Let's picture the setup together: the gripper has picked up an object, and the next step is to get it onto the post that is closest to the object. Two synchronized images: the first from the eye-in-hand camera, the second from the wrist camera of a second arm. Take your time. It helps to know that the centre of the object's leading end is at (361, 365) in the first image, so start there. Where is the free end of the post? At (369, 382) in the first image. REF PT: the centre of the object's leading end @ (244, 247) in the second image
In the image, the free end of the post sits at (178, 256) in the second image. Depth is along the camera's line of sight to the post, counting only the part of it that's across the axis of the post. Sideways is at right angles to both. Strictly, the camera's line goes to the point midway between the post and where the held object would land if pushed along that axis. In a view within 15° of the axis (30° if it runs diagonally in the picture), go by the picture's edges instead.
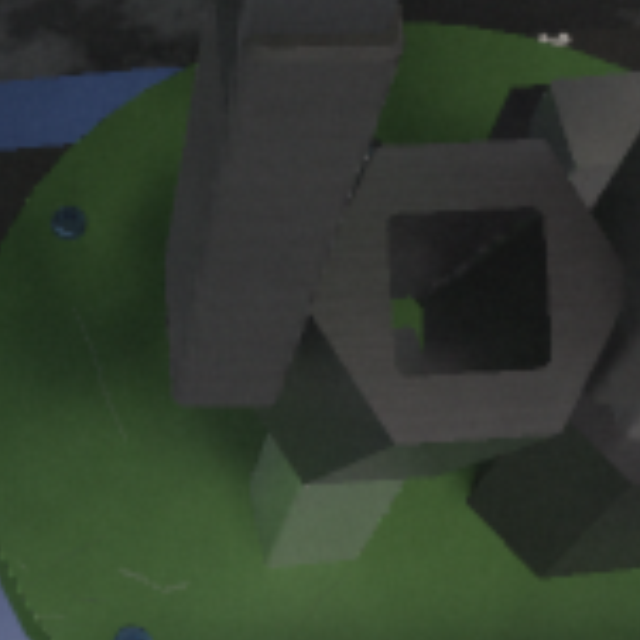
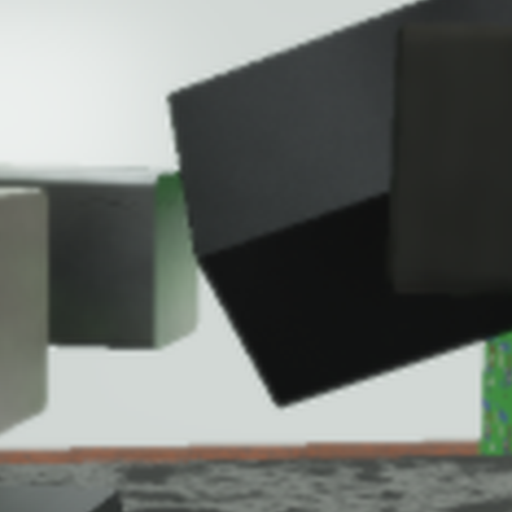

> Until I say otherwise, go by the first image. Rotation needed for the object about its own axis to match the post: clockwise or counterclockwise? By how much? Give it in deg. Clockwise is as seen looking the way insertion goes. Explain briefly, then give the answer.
Across its leading end, its midline runs from (354, 247) to (368, 481)
Matched to the post, that would run from (351, 247) to (371, 481)
So it's rolled about 2° clockwise
So: 2 degrees counterclockwise
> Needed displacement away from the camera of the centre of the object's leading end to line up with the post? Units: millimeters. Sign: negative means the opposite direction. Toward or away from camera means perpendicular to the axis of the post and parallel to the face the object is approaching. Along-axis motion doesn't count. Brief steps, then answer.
The first image: leading end at (361, 365), post at (369, 382)
The second image: leading end at (244, 247), post at (178, 256)
Let g be the gap along the axis, d the offset away from the first image's camera, and s the offset to the right in the first image
s ≈ -1.5 mm
In the first image it looks 1.3 mm out along the axis: 0.59 g + 0.81 d + 0.01 s = 1.3
In the second image it looks 4.9 mm out along the axis: 0.97 g - 0.11 d - 0.22 s = 4.9
Solving: g = 4.5 mm, d = -1.7 mm
So: 1.7
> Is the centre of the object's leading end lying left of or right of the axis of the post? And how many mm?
1.5 mm left
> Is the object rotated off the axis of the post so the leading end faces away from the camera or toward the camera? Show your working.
Leading end at (361, 365)
20 mm back along its center line: (440, 311)
If it were straight, that would be at (421, 233)
The difference has a component of 55.3 px toward the camera
At about 9.58 px/mm, that's 55.3 / 9.58 = 5.8 mm
Its tail end leans asin(5.8 / 20) = 17° that way, so its leading end points away from the camera
So: away
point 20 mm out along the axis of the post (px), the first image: (428, 259)
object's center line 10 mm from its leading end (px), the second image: (367, 204)
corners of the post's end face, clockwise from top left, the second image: (155, 174), (199, 168), (198, 330), (154, 353)
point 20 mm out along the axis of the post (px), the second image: (445, 266)
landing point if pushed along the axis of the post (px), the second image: (185, 245)
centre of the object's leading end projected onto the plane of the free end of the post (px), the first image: (350, 389)
